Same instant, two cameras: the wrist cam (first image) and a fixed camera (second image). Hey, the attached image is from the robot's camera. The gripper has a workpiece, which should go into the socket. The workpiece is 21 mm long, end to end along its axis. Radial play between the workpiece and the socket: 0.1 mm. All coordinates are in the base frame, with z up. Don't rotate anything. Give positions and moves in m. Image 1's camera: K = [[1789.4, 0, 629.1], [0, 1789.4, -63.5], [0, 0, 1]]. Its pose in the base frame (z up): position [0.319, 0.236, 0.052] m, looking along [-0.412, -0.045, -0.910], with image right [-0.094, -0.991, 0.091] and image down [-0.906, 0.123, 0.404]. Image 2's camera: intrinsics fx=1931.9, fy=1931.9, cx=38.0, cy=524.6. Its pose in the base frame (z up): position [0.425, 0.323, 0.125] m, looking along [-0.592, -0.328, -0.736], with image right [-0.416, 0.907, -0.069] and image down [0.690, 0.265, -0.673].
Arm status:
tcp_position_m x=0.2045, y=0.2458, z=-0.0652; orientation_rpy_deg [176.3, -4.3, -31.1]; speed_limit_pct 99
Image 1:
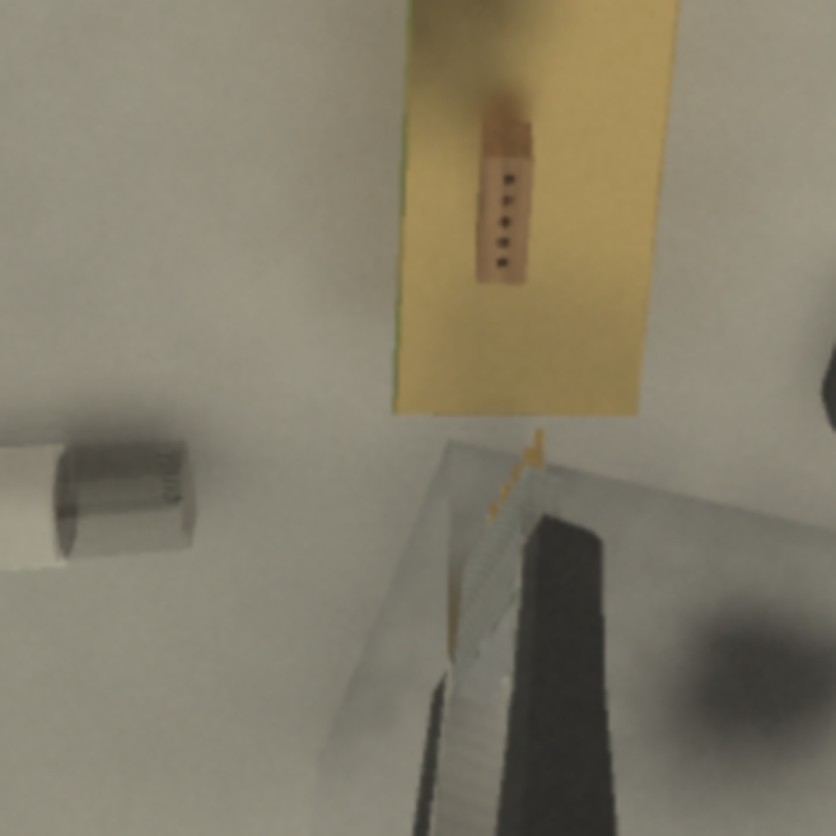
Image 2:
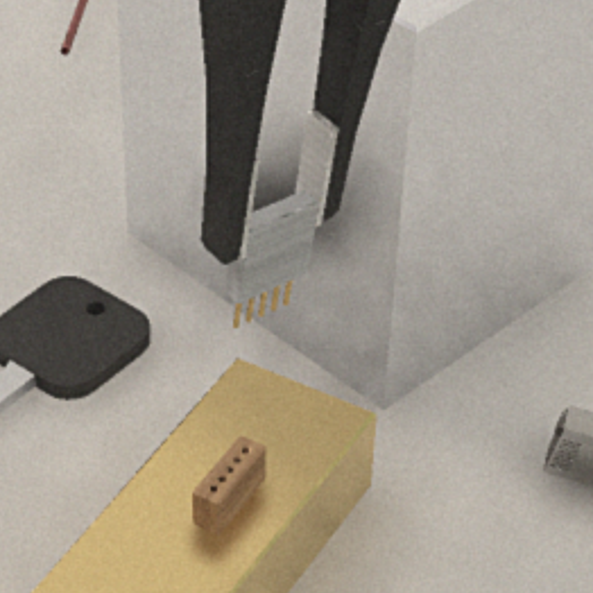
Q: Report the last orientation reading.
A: [176.3, -4.3, -31.1]
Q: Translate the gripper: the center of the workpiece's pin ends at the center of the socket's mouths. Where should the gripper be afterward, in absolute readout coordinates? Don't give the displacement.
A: x=0.2157, y=0.2449, z=-0.0901
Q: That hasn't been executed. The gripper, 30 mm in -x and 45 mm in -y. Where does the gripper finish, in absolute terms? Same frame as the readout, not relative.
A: x=0.1745, y=0.2008, z=-0.0652
